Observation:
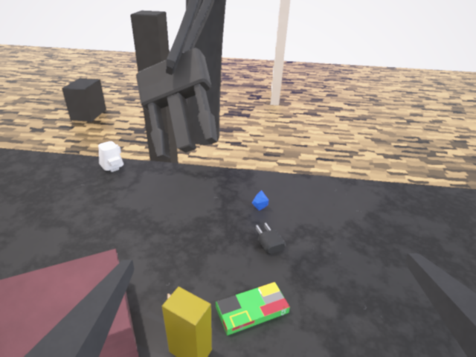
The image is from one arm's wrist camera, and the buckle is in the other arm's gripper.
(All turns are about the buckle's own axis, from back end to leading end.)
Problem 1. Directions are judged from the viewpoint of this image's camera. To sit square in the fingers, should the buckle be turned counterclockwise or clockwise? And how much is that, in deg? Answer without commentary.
32° clockwise
